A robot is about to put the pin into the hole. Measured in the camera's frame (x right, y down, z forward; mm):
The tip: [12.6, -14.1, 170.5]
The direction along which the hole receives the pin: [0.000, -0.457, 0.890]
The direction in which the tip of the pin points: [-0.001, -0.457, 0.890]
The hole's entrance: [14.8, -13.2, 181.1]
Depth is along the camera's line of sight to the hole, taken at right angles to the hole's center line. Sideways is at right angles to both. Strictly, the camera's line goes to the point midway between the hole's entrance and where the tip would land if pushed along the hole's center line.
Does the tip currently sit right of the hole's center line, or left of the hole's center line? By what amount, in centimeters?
left, 0.10 cm

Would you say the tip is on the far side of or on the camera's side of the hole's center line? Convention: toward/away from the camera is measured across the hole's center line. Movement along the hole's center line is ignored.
camera's side

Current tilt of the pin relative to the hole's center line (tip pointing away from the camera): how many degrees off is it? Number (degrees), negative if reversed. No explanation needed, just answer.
0

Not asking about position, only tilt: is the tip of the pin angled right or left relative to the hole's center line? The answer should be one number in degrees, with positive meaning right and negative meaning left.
0
